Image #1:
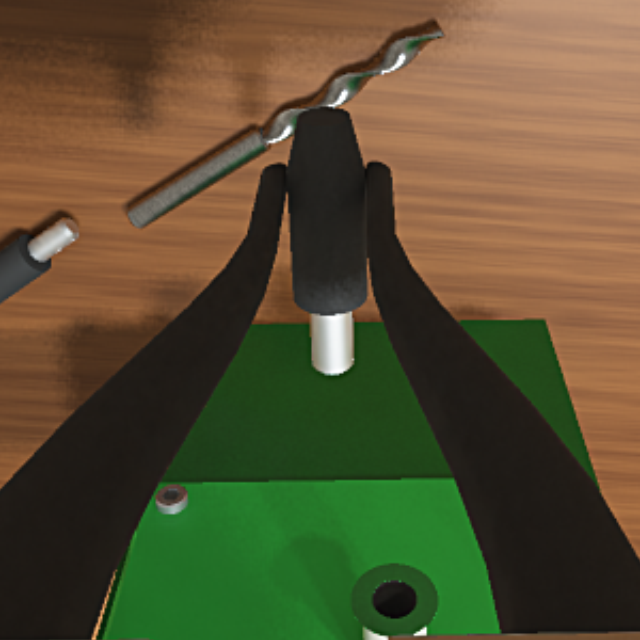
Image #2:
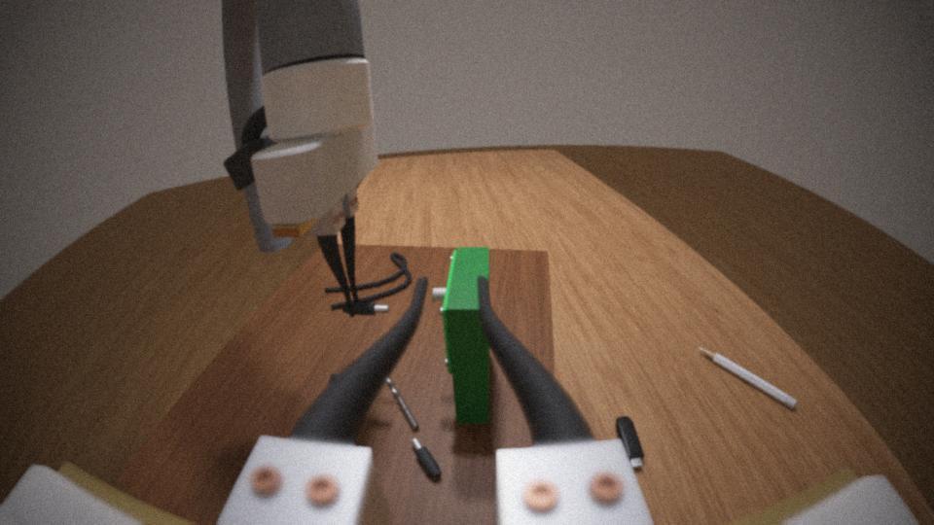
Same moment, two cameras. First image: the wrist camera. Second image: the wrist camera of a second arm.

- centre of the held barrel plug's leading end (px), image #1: [333, 365]
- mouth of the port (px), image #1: [394, 599]
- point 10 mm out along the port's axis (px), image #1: [394, 544]
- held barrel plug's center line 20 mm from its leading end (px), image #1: [328, 232]
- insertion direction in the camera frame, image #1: [0.02, 0.93, 0.38]
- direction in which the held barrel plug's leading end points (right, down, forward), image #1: [0.02, 0.93, 0.38]
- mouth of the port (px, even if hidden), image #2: [433, 294]
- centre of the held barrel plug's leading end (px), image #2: [388, 309]
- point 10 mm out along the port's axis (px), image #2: [419, 294]
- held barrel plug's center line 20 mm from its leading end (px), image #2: [363, 308]
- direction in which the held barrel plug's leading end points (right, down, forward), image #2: [1.00, -0.01, -0.07]
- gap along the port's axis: 32.7 mm
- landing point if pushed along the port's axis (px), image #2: [433, 310]
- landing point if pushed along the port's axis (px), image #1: [339, 552]

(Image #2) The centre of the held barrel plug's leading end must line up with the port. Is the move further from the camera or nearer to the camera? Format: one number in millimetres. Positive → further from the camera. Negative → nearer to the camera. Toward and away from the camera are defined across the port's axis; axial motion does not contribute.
1.7

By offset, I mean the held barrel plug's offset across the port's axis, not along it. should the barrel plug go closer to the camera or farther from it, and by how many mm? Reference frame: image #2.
farther from the camera, 1.7 mm

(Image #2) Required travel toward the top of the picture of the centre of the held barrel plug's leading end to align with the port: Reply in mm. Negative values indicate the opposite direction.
11.1

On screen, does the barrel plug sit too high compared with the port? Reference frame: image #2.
No

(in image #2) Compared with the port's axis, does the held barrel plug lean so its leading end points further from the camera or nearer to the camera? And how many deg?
0 degrees
